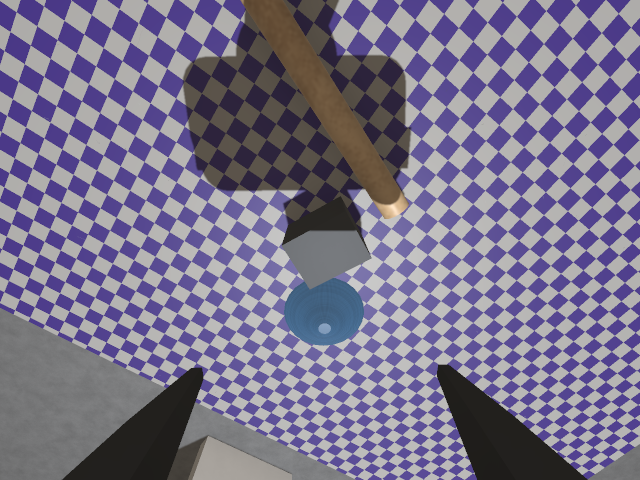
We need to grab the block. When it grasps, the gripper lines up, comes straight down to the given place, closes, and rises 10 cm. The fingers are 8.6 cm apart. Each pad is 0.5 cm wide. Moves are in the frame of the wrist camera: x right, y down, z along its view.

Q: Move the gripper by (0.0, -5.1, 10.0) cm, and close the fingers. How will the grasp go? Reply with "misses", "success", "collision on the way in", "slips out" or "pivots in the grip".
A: success
